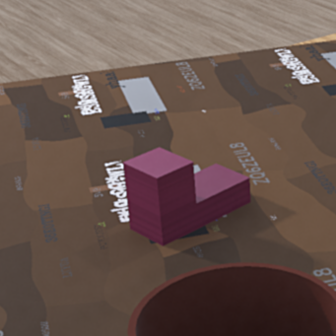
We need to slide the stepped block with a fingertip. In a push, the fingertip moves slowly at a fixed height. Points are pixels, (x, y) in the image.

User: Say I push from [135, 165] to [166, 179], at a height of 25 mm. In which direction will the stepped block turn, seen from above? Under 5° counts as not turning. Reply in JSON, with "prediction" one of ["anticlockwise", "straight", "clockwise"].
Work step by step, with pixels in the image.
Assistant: In the image, it goes mostly right.
The center of mass is at [179, 195]. Projected to the push's height, it's at [178, 184].
The push's line passes through the center of mass.
Pushing right, through the center of mass, slides it with almost no turn.
Answer: {"prediction": "straight"}
